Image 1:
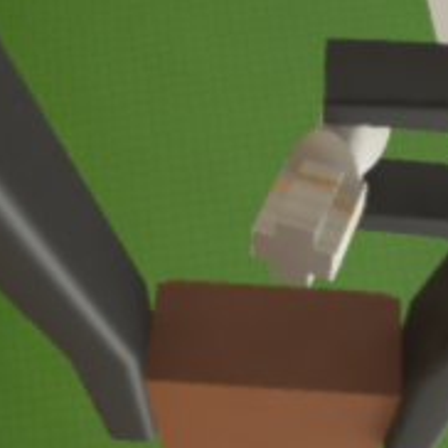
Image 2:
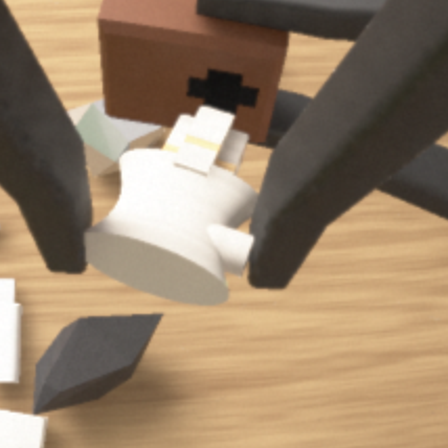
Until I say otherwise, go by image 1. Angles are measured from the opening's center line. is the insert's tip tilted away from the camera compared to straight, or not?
no
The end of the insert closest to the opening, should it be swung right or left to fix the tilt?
It should be swung right.
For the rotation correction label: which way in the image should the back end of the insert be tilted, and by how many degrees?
Left, 16°
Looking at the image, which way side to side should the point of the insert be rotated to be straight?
Right
